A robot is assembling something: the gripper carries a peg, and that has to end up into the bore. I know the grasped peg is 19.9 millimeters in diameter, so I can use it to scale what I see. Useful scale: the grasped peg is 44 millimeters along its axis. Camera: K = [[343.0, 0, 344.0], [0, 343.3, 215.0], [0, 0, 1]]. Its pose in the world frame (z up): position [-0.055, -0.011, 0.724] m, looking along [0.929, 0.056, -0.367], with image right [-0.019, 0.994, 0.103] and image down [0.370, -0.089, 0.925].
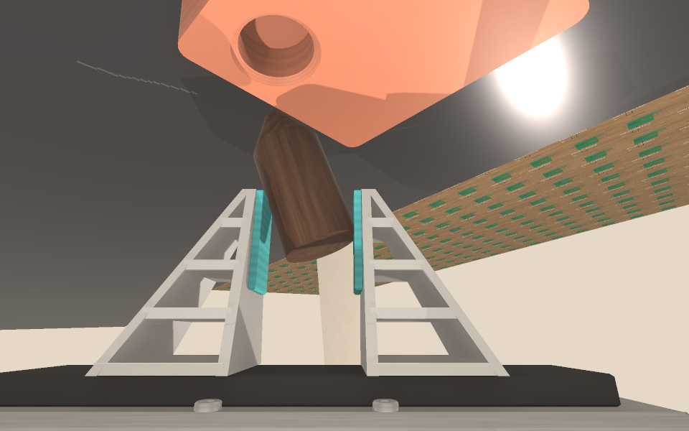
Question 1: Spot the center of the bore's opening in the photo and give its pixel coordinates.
(277, 54)
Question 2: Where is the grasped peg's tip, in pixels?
(275, 117)
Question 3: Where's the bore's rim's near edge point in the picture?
(275, 20)
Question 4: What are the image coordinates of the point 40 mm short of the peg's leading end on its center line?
(317, 234)
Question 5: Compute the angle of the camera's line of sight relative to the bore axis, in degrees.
43°
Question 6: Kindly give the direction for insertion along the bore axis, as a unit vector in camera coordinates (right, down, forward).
[-0.10, -0.92, 0.37]
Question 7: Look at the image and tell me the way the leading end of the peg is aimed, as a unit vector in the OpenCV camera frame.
[-0.35, -0.87, 0.33]
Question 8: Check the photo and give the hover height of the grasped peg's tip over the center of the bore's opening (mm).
7.8 mm
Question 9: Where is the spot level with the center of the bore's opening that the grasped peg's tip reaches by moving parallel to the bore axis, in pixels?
(274, 97)
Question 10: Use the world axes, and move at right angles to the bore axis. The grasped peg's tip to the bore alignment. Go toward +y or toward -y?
+y
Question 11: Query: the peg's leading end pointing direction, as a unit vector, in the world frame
[-0.01, -0.25, -0.97]
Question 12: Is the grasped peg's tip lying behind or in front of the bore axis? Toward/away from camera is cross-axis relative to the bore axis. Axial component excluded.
Behind
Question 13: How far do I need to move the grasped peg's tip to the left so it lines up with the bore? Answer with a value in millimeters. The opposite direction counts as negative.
-1.2
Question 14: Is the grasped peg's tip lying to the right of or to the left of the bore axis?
Left
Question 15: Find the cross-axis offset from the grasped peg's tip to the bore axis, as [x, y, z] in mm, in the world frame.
[-16.7, 3.5, 0.0]
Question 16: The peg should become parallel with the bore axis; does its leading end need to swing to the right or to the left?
Right
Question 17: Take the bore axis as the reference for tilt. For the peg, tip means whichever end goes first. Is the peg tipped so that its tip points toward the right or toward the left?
Its tip points toward the left.
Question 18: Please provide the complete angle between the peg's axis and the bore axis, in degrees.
15°
